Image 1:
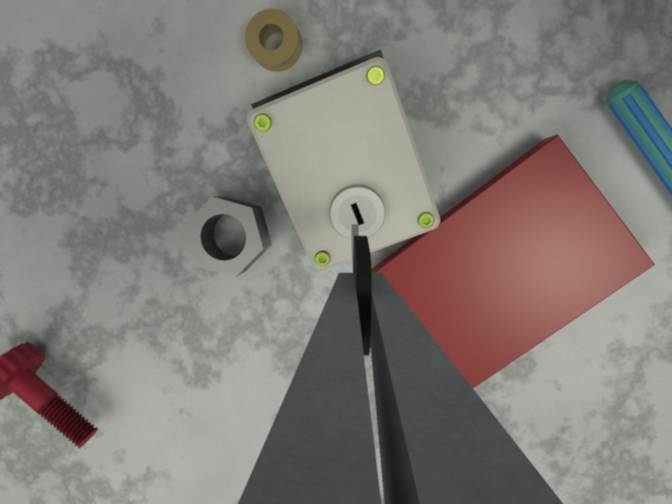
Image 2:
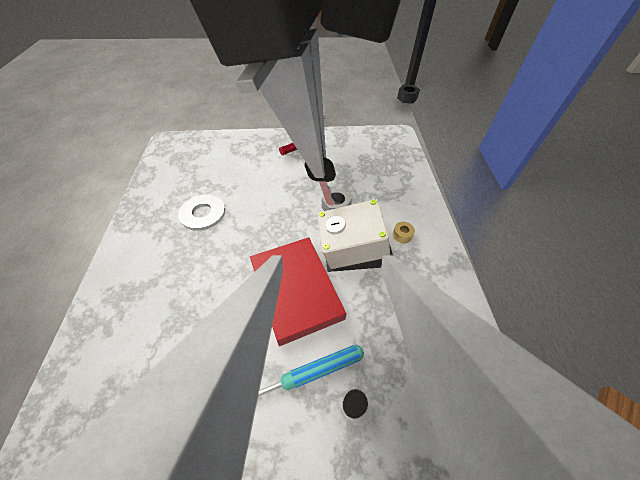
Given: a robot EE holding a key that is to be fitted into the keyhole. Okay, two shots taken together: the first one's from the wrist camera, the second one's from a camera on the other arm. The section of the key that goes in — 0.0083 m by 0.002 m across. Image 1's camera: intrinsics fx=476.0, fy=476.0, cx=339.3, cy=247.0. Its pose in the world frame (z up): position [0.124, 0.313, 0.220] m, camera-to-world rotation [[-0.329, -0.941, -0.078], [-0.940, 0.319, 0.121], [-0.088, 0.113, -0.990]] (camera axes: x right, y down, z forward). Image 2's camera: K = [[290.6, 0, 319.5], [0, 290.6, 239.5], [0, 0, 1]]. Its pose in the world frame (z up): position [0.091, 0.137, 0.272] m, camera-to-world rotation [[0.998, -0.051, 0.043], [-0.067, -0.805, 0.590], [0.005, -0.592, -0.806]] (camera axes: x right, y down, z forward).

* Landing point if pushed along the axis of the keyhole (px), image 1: (352, 210)
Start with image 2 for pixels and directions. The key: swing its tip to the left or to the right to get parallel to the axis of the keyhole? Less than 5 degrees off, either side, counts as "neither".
neither
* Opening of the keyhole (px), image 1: (357, 214)
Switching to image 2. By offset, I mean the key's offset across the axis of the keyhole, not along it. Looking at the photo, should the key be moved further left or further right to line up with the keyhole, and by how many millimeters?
Further left, 2.2 mm
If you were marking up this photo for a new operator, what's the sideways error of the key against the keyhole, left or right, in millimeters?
Right, 2.2 mm
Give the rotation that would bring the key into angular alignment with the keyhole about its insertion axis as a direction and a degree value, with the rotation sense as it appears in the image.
anticlockwise 21.7 deg
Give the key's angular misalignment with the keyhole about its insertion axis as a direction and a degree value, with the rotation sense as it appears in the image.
clockwise 21.7 deg
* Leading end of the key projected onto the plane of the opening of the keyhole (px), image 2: (337, 222)
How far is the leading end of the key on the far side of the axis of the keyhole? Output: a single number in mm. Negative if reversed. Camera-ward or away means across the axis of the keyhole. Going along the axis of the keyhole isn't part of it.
1.1
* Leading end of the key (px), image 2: (331, 204)
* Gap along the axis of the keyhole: 27.9 mm
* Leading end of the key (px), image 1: (354, 233)
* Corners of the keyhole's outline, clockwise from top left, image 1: (350, 204), (356, 202), (364, 223), (358, 225)
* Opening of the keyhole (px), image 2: (335, 223)
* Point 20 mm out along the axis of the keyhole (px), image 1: (359, 230)
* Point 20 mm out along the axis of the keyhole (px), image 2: (331, 211)
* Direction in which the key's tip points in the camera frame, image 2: [0.24, 0.55, 0.80]
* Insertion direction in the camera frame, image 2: [0.24, 0.56, 0.80]
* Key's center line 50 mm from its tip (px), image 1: (362, 305)
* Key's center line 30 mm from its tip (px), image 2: (324, 182)
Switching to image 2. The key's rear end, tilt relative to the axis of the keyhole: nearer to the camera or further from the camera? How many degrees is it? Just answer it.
Nearer, 0.1 degrees
